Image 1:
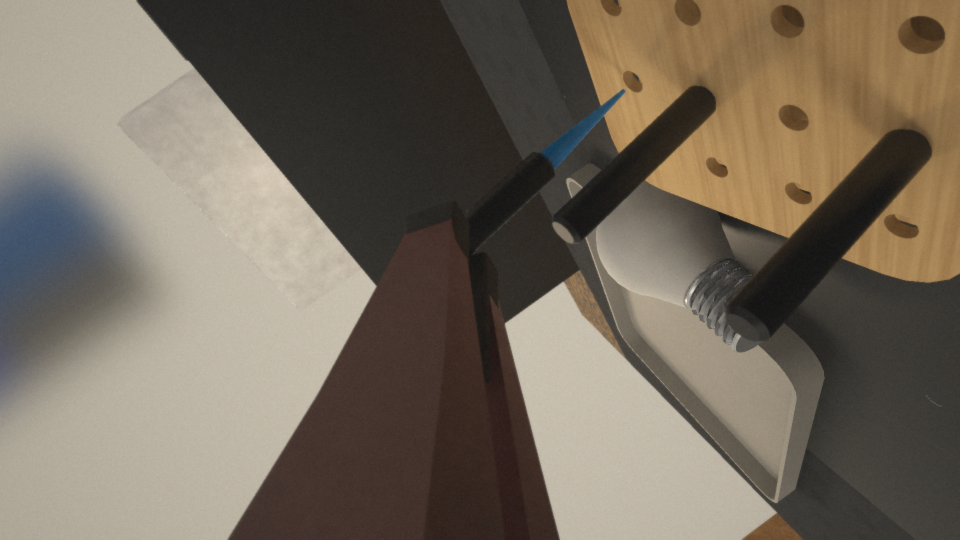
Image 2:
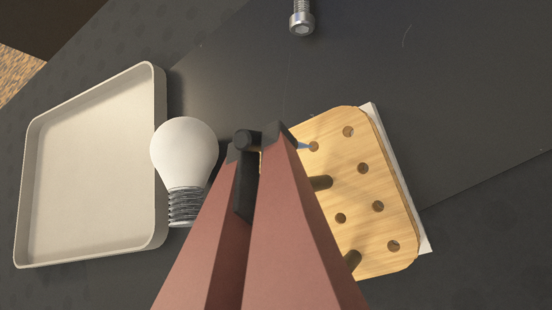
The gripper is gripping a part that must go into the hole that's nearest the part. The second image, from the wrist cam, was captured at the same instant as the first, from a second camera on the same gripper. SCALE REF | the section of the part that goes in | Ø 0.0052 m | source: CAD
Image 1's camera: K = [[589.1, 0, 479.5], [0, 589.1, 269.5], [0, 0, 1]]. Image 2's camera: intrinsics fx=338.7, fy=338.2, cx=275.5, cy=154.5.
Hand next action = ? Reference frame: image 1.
It's lined up and straight, so slide it straight in.

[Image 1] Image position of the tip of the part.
[623, 90]

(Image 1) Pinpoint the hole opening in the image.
[632, 81]

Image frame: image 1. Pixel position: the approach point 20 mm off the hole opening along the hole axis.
[576, 133]

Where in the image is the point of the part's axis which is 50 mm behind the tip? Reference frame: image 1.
[475, 226]

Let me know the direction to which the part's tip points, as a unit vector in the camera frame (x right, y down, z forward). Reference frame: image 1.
[0.71, -0.67, 0.19]

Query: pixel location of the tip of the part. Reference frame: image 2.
[311, 146]

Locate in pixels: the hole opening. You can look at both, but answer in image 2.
[313, 146]

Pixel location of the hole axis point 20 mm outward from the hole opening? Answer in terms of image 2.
[299, 145]

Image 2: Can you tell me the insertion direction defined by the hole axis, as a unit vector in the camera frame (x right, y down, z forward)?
[0.44, 0.01, 0.90]

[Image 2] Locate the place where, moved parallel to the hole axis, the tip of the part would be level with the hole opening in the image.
[313, 146]

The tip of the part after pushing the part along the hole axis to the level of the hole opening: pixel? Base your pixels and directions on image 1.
[633, 82]
